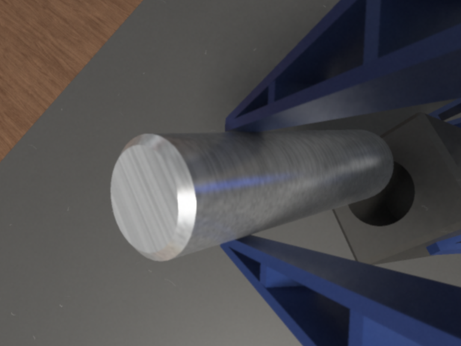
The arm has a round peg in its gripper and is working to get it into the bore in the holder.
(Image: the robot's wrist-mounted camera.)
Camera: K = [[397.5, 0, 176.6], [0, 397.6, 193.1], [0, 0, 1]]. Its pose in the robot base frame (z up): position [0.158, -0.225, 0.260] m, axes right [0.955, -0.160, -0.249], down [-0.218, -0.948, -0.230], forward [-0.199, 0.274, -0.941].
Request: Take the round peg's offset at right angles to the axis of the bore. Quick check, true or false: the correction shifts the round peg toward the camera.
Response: True

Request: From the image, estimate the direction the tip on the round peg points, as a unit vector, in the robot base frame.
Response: [0.59, 0.18, -0.79]

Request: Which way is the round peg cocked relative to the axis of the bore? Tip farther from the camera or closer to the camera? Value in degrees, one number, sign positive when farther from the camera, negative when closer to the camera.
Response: +5.9

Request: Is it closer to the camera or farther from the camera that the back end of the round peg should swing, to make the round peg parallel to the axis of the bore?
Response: Farther

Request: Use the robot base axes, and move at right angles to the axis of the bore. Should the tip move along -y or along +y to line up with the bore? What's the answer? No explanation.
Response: -y

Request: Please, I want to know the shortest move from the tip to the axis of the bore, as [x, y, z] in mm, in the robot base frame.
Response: [-1.6, -9.0, -1.4]

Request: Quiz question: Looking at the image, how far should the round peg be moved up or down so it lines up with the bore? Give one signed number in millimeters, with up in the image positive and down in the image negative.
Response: -9 mm

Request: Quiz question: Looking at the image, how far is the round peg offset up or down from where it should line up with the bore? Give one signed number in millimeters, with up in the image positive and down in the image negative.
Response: +9 mm

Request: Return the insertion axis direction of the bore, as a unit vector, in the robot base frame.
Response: [0.62, 0.01, -0.79]

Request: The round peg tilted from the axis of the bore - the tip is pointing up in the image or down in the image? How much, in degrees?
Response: Up, 8.0°

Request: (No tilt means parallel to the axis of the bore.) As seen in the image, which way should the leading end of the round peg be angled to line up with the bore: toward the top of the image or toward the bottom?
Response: bottom
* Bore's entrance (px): (378, 192)
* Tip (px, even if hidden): (358, 164)
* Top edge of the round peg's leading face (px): (361, 135)
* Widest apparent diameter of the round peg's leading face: 59 px
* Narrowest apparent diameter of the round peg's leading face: 57 px
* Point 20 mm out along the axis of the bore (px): (350, 190)
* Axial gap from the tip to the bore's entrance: 13 mm
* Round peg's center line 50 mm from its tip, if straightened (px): (265, 149)
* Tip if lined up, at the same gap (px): (360, 190)
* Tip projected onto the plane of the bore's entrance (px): (376, 167)
